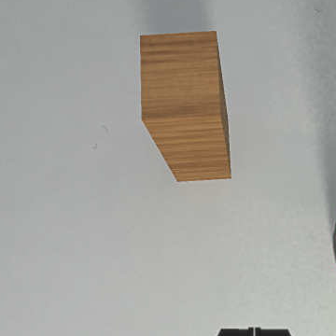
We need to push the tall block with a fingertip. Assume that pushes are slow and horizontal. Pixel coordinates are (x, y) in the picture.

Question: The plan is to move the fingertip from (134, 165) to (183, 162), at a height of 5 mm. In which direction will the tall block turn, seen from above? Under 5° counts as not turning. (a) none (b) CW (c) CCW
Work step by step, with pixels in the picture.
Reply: In the picture, it goes mostly right.
The center of mass is at (193, 119). Projected to the push's height, it's at (202, 147).
The push's line passes below the center of mass.
Pushing right, below the center of mass, turns it counterclockwise.
Answer: c
